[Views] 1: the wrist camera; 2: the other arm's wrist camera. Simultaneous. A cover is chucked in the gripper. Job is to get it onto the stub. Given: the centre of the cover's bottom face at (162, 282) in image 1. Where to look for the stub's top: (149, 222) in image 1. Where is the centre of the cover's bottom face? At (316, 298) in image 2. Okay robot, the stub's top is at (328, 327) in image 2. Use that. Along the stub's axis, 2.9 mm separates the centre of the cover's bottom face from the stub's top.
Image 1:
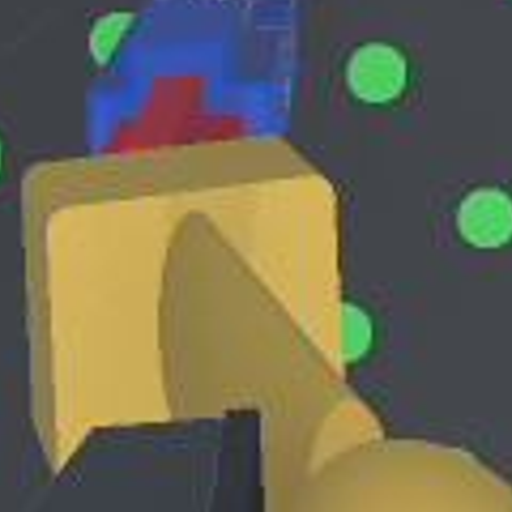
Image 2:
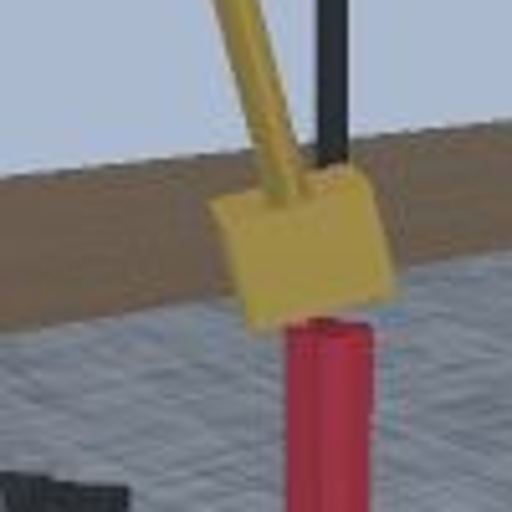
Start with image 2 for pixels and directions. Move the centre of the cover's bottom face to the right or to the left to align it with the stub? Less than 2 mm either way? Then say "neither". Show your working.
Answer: Leading end at (316, 298), stub at (328, 327)
Gap along the axis ≈ 2.9 mm
Pushed straight on, it lands at (316, 320)
Its miss has a component of 11.9 px to the left
Scale that way ≈ 7.71 px/mm
Offset = 11.9 / 7.71 = 1.5 mm
=> neither
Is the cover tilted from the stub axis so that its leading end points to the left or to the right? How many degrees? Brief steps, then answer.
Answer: Leading end at (316, 298)
30 mm back along its center line: (255, 75)
If it were straight, that would be at (316, 67)
The difference has a component of 60.2 px to the left
At about 7.95 px/mm, that's 60.2 / 7.95 = 7.6 mm
Its rear end leans asin(7.6 / 30) = 15° that way, so its leading end points to the right
=> Right, 15°
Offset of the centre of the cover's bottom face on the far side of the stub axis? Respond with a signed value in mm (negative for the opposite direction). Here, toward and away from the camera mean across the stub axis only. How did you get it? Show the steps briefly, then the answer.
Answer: Image 2: leading end at (316, 298), stub at (328, 327)
Image 1: leading end at (162, 282), stub at (149, 222)
Let g be the gap along the axis, d the offset away from image 2's camera, and s the offset to the right in image 2
s ≈ -1.5 mm
In image 2 it looks 3.7 mm out along the axis: 0.97 g + 0.25 d = 3.7
In image 1 it looks 3.6 mm out along the axis: 0.24 g + 0.94 d + 0.26 s = 3.6
Solving: g = 2.9 mm, d = 3.5 mm
=> 3.5
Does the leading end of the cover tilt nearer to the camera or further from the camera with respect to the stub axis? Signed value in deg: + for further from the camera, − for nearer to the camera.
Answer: 1
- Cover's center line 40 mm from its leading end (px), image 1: (282, 458)
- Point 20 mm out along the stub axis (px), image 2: (328, 173)
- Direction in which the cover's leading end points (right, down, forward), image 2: [0.24, 0.93, 0.28]
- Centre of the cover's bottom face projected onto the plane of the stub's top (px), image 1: (165, 272)
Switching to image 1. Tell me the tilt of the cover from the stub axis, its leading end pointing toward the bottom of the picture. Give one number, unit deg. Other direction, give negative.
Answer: 0
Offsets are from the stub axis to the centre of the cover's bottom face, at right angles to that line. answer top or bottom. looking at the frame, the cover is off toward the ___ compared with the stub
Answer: bottom
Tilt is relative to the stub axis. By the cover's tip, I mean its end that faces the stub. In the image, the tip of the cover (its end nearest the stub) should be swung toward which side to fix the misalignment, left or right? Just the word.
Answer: right
